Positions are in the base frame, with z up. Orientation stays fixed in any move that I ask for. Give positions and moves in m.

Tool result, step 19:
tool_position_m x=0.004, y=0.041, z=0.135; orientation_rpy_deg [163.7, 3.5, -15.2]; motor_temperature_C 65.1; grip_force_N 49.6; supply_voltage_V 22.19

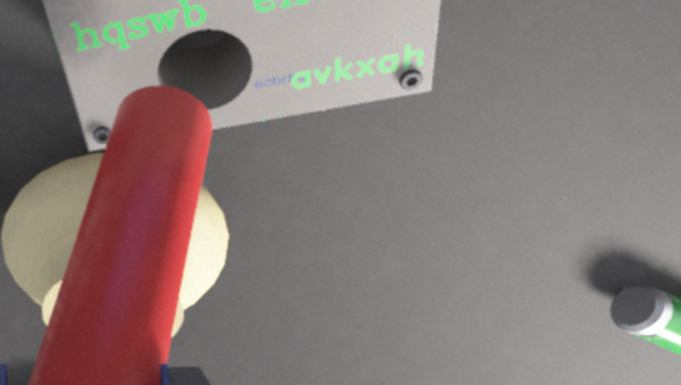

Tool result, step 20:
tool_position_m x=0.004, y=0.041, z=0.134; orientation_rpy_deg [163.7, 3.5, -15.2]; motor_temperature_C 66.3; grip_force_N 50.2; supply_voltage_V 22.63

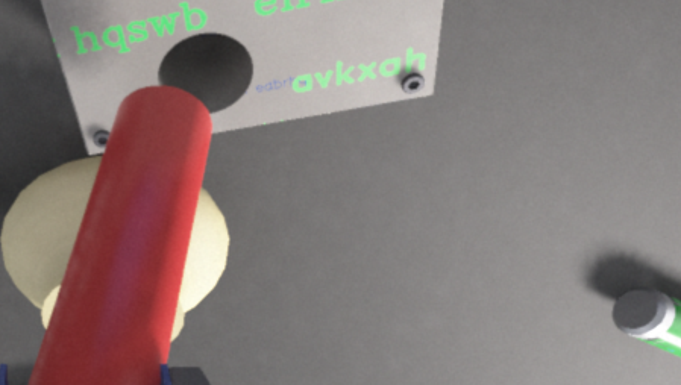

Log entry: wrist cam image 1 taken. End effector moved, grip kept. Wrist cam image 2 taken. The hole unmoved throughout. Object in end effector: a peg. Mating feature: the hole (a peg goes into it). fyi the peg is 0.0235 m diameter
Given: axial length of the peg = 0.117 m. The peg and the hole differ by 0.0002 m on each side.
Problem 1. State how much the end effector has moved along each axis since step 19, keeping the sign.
x=0.000, y=0.000, z=-0.001

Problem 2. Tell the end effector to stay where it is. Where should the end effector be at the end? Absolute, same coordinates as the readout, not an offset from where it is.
x=0.004, y=0.041, z=0.134

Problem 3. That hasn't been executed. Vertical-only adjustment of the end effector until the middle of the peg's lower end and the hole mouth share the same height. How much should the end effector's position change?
x=0.000, y=0.000, z=-0.015

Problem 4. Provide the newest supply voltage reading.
22.63 V
